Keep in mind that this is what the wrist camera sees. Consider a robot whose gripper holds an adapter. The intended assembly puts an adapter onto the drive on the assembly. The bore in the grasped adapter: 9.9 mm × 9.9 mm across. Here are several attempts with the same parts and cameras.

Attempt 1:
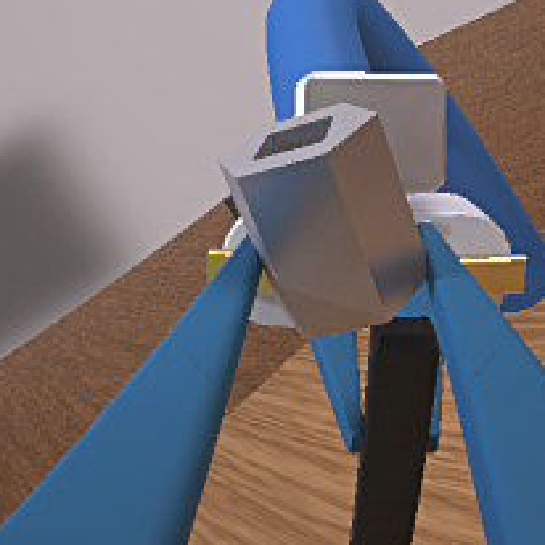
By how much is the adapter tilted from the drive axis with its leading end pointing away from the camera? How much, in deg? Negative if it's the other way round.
9

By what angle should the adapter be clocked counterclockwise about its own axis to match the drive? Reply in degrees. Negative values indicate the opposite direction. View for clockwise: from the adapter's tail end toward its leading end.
8

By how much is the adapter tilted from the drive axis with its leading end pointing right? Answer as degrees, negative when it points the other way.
20

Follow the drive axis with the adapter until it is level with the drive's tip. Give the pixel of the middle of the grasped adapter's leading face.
(352, 326)

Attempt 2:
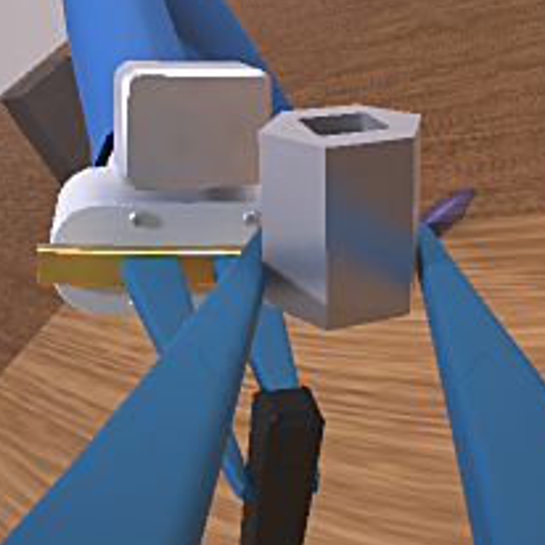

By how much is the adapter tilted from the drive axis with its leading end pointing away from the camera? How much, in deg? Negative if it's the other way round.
-3

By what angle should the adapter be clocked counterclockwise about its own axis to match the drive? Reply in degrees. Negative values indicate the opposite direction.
0

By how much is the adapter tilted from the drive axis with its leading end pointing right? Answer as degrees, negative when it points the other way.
6

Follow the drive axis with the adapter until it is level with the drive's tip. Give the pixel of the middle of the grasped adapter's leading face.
(326, 403)

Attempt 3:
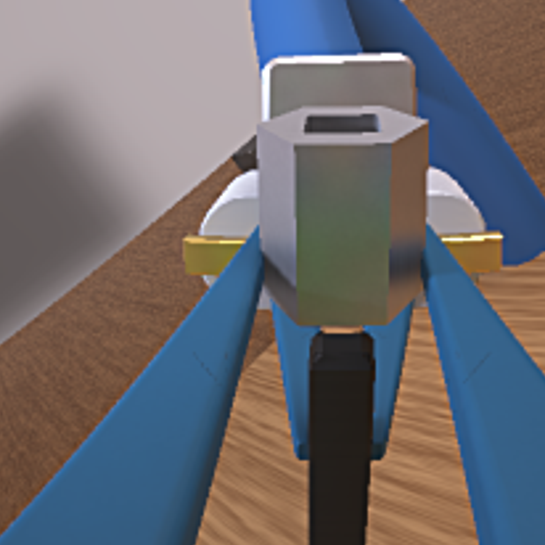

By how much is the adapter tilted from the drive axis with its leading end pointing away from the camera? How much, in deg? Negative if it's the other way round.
0

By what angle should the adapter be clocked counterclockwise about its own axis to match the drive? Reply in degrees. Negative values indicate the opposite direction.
0

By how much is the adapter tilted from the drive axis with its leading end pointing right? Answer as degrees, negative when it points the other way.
0

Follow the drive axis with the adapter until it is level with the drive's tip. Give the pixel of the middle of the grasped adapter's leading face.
(342, 342)

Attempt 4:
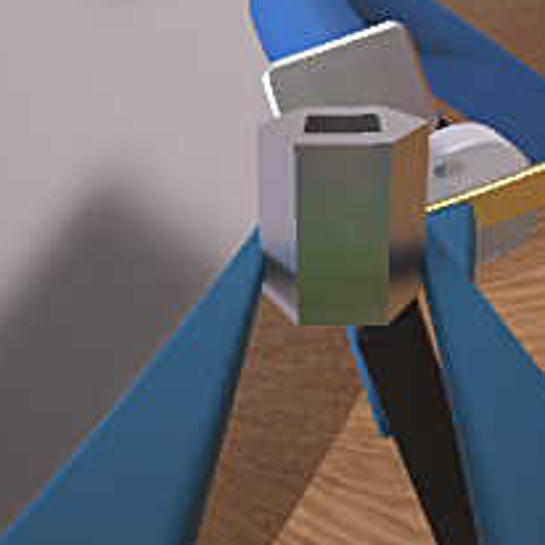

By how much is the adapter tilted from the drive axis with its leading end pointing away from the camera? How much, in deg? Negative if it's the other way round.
3

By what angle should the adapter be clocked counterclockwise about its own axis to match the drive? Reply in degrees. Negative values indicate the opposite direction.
0

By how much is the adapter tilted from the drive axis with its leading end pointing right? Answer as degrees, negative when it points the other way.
-18

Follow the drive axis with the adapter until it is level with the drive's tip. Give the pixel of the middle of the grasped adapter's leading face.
(351, 316)

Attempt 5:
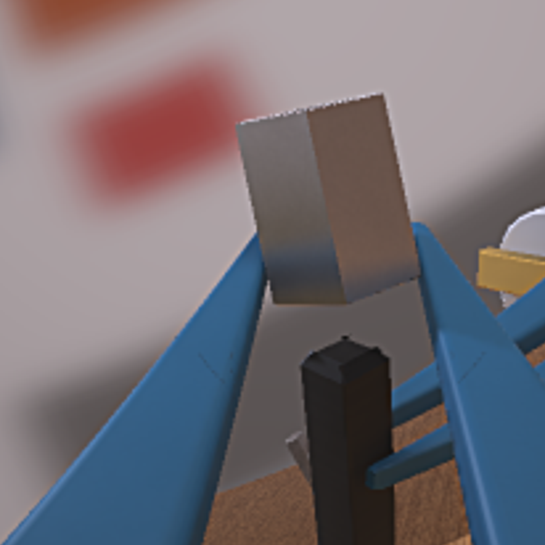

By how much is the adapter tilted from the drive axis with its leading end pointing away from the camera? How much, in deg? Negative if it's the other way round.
-8

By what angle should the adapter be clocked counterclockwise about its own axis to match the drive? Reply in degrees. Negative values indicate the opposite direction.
-16

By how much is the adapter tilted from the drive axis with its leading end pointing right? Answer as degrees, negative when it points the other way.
7

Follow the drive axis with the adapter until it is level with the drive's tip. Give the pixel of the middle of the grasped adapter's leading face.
(352, 347)

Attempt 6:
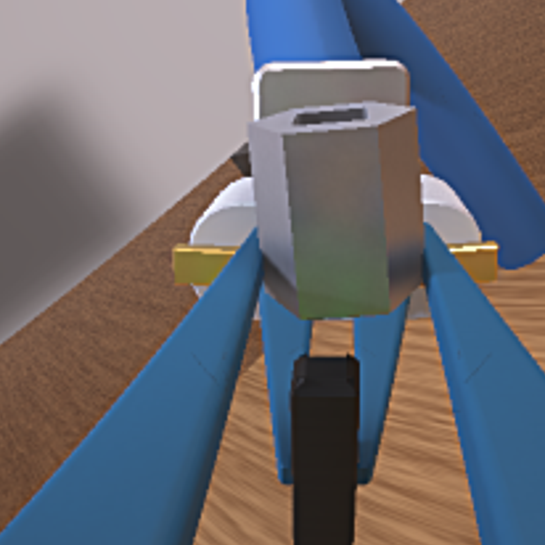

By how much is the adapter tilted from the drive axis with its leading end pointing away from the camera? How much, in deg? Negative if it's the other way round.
-4

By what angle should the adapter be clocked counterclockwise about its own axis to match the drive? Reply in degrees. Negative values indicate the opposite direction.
0

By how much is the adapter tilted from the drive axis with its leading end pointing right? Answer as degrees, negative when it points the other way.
4

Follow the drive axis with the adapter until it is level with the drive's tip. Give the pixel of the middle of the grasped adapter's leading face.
(344, 349)

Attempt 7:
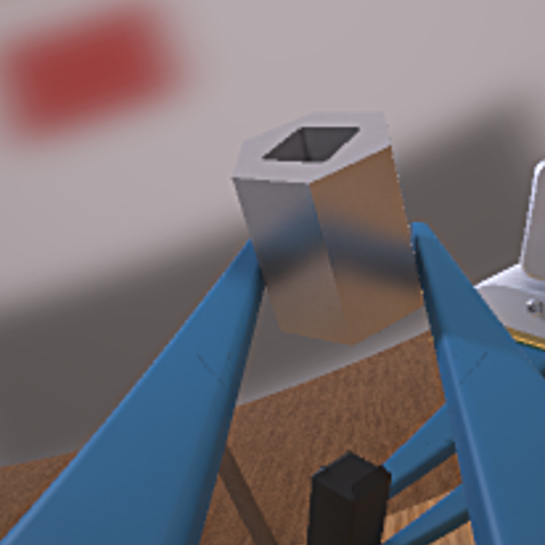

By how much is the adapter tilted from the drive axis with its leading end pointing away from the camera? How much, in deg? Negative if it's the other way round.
9

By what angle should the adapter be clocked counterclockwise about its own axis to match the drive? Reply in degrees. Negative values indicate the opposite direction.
-11

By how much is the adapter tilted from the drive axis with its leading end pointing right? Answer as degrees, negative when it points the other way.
14

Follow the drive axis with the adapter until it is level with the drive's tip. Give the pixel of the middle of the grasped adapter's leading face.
(337, 459)

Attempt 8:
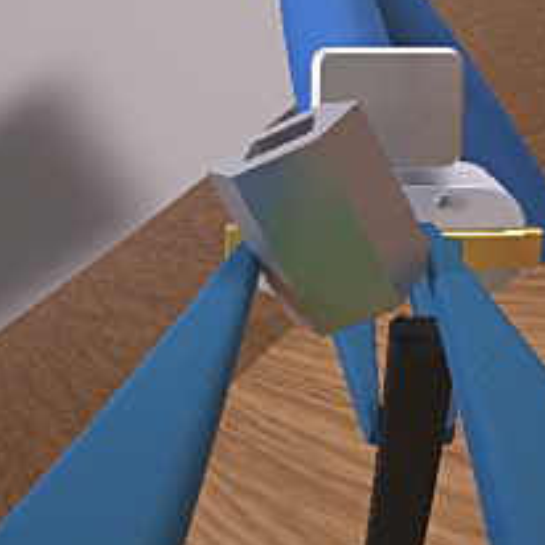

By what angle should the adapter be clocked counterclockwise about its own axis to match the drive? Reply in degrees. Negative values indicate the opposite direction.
-1

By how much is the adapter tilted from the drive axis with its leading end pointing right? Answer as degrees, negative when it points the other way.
27

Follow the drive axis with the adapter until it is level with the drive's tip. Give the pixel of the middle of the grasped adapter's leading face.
(358, 330)
